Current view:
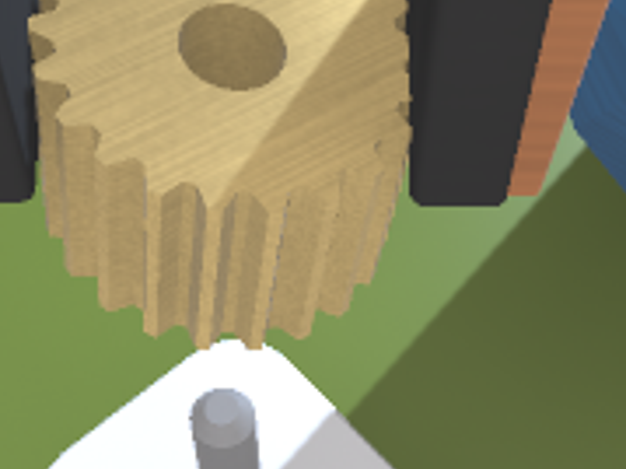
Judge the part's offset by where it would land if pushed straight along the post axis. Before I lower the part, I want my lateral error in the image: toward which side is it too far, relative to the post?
The right.
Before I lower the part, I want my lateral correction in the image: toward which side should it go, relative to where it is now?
The left.
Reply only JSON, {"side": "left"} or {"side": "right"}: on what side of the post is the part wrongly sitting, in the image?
{"side": "right"}
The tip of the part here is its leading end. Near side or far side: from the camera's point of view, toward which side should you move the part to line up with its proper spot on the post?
Near side
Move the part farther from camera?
No
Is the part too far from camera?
Yes
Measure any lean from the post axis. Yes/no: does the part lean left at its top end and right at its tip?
no
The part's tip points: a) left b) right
a
